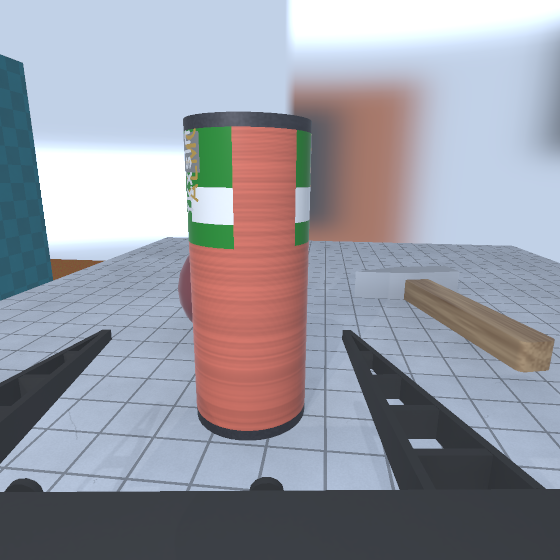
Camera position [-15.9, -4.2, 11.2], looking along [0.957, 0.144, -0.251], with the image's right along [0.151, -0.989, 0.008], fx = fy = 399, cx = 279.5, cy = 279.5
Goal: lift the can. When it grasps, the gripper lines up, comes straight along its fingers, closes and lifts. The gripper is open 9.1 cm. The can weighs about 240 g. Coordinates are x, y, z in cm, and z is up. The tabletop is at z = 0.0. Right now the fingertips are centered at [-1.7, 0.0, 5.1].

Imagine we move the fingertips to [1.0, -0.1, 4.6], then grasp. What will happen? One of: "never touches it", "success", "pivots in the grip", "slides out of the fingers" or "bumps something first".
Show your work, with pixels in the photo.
Open fingertips: [147, 323] and [344, 324]
Their height above the table: 4.6 cm
Way in: clear.
The fingers overlap it by 2.3 cm from their tips.
Width at the pads: 5.1 cm
Once gripped, the pads press on it about 10° from head-on.
Weight: about 240 g
Center of mass: [249, 277]
The pads can hold that.
Answer: success

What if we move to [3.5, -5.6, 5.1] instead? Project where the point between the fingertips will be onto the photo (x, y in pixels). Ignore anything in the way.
[364, 302]

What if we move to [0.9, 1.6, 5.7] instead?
[209, 299]
